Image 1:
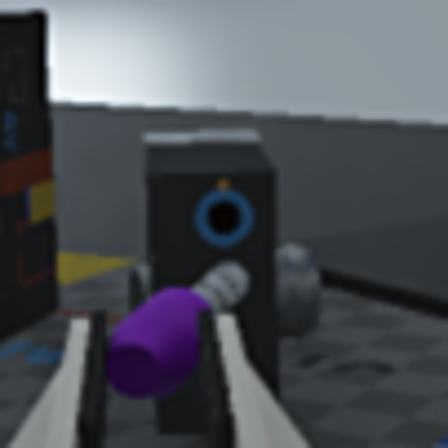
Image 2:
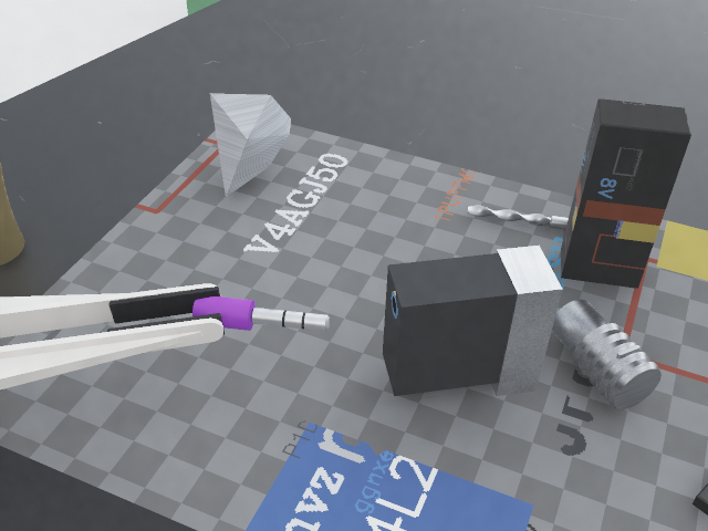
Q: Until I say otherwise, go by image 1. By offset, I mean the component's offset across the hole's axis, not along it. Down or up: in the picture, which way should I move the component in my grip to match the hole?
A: up
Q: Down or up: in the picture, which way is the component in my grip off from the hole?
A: down
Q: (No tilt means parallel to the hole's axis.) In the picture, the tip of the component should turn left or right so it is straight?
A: left
